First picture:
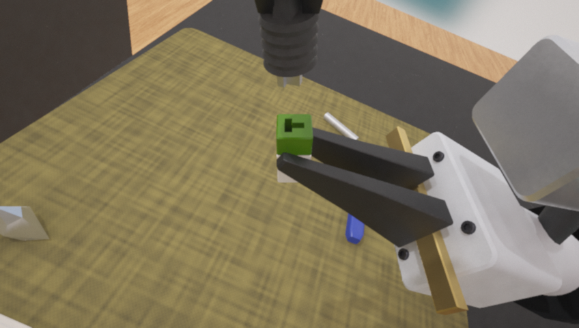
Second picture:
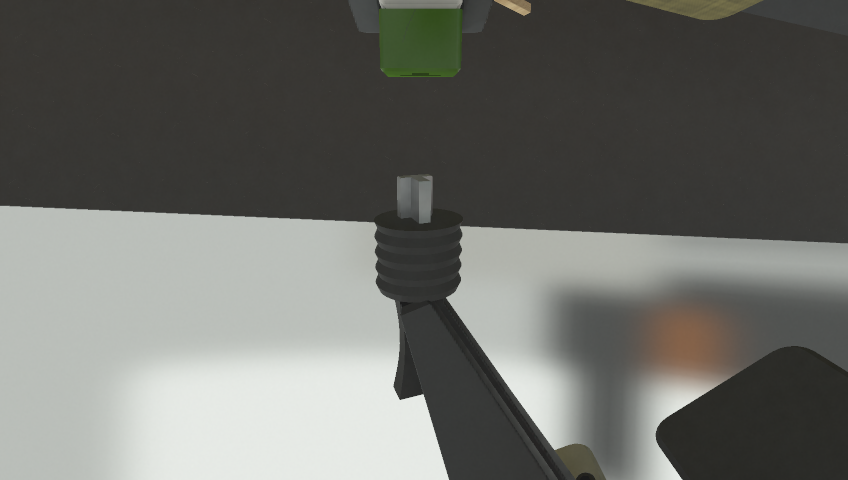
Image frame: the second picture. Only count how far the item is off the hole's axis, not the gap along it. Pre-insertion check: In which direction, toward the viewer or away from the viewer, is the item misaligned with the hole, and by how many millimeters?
Away from the viewer, 1 mm
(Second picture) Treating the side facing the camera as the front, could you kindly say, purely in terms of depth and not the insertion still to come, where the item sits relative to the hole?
Behind it
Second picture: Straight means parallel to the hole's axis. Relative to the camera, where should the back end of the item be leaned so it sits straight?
Toward the camera
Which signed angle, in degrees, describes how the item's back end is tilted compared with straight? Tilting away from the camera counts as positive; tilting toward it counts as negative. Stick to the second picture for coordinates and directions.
+2°
